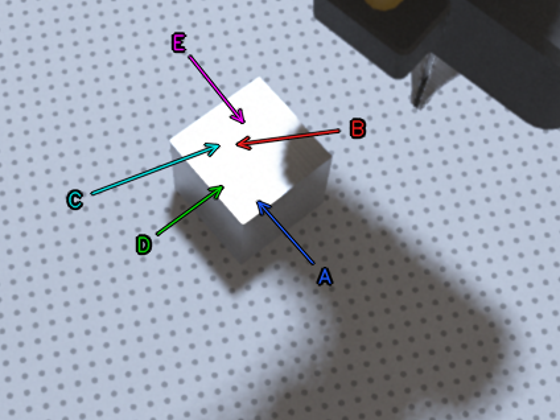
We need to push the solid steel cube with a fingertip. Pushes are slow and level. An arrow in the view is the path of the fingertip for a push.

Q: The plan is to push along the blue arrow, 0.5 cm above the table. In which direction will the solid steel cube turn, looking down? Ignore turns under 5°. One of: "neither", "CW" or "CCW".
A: neither
